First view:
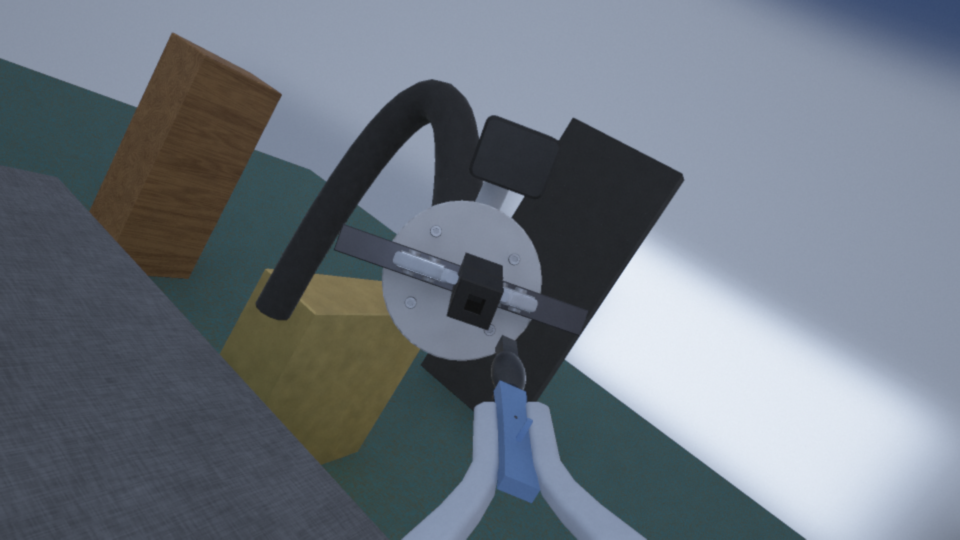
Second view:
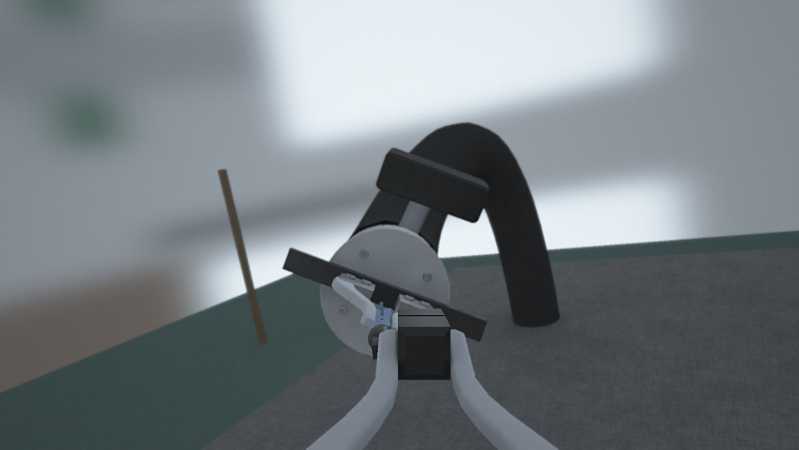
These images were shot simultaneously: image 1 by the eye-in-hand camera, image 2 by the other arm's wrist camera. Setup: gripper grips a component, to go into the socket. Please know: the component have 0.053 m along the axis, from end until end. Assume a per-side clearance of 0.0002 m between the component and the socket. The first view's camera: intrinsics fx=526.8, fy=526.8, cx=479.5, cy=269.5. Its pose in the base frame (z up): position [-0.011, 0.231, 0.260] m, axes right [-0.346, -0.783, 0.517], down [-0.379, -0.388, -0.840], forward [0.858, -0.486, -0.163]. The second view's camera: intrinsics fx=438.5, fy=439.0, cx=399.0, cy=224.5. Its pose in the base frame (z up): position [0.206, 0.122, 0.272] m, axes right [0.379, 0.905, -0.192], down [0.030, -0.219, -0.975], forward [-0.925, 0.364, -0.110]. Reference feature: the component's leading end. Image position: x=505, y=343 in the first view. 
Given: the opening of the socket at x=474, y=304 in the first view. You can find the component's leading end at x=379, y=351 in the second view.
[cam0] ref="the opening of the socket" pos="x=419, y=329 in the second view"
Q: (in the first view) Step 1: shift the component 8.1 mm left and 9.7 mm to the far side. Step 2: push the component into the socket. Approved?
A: Not yet. That move goes the wrong way. Roll the component 6° counterclockwise, as seen from its tail end. Move the component 8.1 mm left and 9.7 mm to the near side. Then guide it straight in.
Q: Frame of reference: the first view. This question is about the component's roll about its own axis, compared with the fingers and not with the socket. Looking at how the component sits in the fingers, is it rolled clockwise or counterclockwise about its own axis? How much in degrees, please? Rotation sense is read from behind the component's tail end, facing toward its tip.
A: clockwise, 26°
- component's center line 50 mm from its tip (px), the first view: x=517, y=477
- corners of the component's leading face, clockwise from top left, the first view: x=502, y=334, x=516, y=340, x=509, y=353, x=495, y=347
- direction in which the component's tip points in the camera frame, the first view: [0.01, -0.31, 0.95]
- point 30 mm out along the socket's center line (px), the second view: x=415, y=309
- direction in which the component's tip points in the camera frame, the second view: [0.02, 0.00, -1.00]
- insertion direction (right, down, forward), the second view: [0.00, -0.01, -1.00]
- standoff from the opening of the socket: 2.2 mm
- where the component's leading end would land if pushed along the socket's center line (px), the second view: x=379, y=354
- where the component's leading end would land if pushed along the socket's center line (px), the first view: x=505, y=340
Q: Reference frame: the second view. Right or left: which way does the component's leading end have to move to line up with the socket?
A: right
